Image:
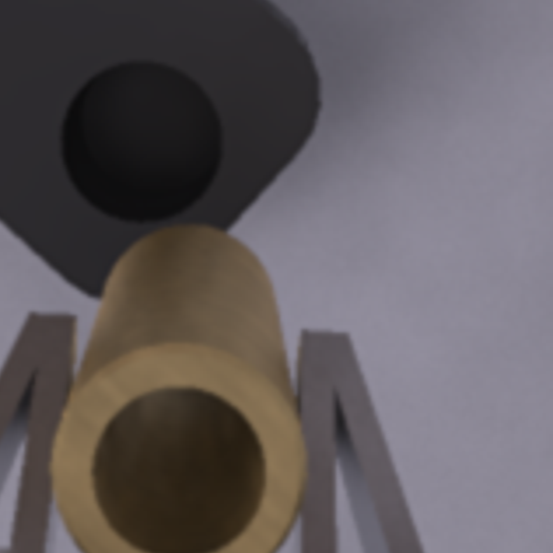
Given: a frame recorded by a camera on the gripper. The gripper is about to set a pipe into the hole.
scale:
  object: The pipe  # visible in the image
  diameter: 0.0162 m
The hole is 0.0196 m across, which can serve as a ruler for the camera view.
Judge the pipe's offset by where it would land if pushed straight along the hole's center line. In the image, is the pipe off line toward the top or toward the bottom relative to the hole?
Toward the bottom
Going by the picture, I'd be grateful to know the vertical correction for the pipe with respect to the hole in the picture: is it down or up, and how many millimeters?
Up, 9.6 mm
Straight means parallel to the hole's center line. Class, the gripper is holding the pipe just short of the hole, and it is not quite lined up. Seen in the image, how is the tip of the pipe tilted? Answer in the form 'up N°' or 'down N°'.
down 1.6°
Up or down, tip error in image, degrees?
Down 1.6°
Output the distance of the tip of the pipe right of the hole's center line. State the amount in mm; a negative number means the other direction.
8.0
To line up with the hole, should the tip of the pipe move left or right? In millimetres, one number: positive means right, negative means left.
-8.0
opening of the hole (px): [141, 142]
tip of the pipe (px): [189, 312]
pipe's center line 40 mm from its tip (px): [181, 443]
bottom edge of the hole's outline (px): [141, 223]
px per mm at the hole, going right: 8.3
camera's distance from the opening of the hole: 18.9 cm
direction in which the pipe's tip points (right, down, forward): [0.00, -0.01, 1.00]
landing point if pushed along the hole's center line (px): [208, 222]
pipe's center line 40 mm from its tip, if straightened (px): [159, 460]
